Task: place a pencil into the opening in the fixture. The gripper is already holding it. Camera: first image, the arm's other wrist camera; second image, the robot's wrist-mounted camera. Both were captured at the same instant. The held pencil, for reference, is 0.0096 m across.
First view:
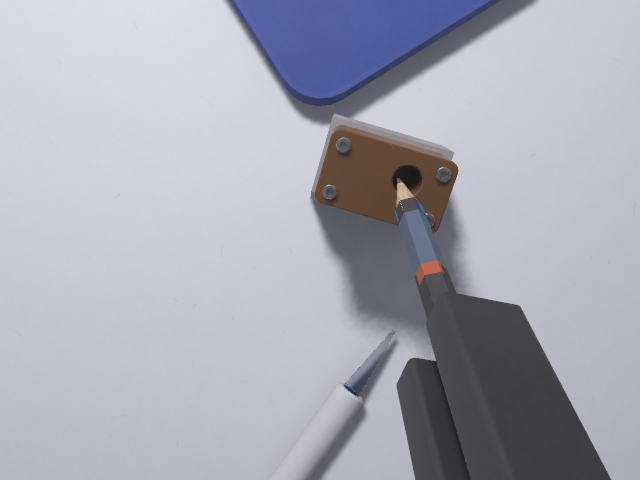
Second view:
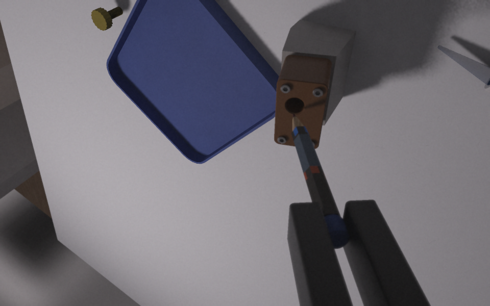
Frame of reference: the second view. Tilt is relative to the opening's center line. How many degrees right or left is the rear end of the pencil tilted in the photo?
14.9° right.
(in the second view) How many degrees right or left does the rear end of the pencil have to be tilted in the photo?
14.9° left.
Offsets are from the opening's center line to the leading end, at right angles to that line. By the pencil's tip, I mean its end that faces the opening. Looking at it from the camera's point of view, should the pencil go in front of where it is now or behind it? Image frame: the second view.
front
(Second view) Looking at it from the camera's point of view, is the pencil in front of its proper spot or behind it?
behind
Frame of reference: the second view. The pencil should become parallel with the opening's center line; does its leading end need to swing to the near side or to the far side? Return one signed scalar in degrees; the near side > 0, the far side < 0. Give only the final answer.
12.3
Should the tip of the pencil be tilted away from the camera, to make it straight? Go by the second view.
No
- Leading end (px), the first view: (398, 179)
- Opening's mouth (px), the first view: (407, 181)
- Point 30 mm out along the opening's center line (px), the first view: (416, 194)
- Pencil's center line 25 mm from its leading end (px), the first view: (410, 212)
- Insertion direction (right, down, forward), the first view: [0.05, -0.25, 0.97]
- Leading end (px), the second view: (293, 114)
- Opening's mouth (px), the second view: (295, 106)
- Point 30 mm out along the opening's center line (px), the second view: (287, 138)
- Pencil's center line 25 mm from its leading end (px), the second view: (300, 135)
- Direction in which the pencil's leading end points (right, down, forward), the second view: [-0.04, -0.55, 0.84]
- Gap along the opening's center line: 3.2 mm
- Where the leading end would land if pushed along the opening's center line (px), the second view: (294, 111)
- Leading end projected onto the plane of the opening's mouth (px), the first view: (397, 177)
